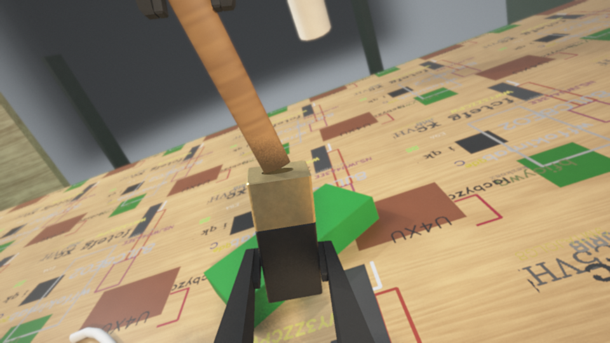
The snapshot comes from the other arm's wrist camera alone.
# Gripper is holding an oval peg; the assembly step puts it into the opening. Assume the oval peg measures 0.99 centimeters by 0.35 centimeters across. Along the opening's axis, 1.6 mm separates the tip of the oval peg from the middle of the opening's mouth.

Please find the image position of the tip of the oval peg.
[277, 167]

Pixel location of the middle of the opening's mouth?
[277, 171]

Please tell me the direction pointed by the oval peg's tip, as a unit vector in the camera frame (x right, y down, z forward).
[0.37, 0.78, 0.50]

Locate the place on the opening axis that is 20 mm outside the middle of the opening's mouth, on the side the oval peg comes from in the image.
[269, 113]

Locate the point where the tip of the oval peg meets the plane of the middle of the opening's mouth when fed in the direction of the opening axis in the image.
[277, 171]

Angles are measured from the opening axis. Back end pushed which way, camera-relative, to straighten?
Away from the camera.

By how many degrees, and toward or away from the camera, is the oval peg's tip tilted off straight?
7.2 degrees, away from the camera.

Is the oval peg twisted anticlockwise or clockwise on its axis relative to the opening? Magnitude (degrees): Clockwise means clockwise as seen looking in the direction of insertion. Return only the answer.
clockwise, 1.9 deg
